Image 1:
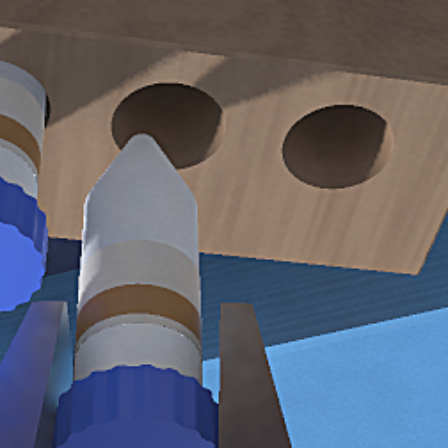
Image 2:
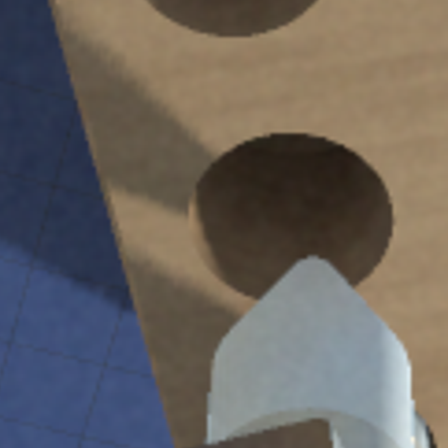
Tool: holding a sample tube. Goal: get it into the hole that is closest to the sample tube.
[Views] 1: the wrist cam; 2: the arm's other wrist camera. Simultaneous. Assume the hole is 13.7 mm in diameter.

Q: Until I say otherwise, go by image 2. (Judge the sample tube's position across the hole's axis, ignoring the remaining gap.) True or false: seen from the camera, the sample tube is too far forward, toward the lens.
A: False
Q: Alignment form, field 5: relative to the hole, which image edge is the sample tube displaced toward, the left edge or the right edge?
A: Right edge
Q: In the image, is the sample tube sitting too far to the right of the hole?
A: Yes
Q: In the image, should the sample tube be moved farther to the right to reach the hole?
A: No
